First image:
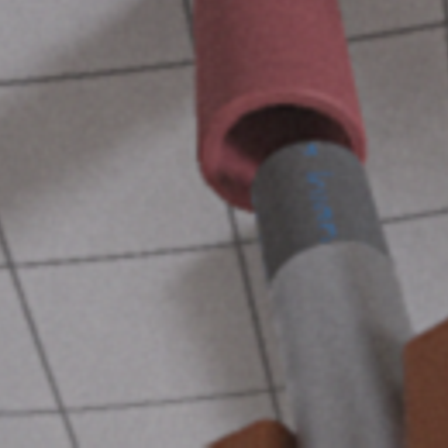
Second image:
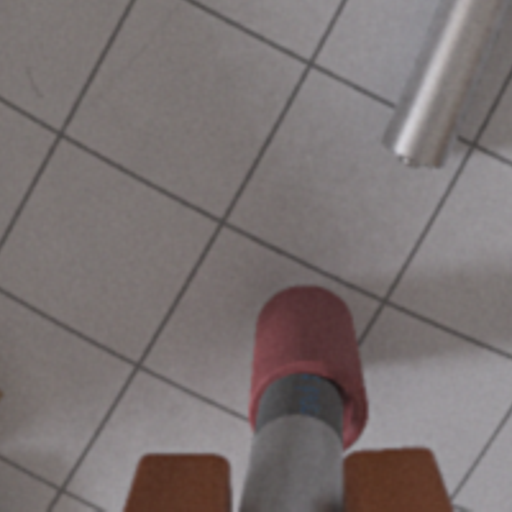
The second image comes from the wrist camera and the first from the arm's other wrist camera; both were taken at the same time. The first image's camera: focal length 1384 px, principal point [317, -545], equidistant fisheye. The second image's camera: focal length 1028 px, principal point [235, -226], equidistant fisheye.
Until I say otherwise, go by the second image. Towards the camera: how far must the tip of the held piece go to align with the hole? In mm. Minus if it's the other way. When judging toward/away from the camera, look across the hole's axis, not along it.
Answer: -2.2
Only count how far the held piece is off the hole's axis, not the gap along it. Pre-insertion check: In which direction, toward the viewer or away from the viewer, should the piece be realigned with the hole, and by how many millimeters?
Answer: Away from the viewer, 2.2 mm
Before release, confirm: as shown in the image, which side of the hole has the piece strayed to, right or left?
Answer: Left
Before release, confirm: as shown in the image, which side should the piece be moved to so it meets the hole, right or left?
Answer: Right
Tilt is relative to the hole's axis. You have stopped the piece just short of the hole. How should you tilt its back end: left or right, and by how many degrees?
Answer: Right, 2°
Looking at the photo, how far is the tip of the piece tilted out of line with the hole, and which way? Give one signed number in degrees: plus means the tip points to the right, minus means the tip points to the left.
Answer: 2°
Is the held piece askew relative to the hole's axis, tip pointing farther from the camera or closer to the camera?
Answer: Farther
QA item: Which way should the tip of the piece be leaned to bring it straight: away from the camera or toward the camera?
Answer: The tip should be leaned 2° toward the camera.
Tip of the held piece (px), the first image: [308, 184]
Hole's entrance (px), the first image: [282, 157]
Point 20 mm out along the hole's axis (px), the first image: [300, 304]
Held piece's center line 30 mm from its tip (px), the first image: [368, 426]
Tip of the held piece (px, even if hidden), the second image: [300, 409]
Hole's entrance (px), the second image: [308, 414]
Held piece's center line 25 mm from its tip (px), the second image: [292, 496]
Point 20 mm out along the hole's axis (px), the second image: [311, 485]
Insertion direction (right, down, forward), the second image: [0.05, 0.18, 0.98]
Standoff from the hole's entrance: 2.9 mm
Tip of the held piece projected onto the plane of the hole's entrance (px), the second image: [300, 400]
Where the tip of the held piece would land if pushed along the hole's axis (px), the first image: [305, 164]
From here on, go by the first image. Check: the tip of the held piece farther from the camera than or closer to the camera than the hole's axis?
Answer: Farther
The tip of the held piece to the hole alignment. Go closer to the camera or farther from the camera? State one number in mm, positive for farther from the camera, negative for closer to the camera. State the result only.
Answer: -1.3
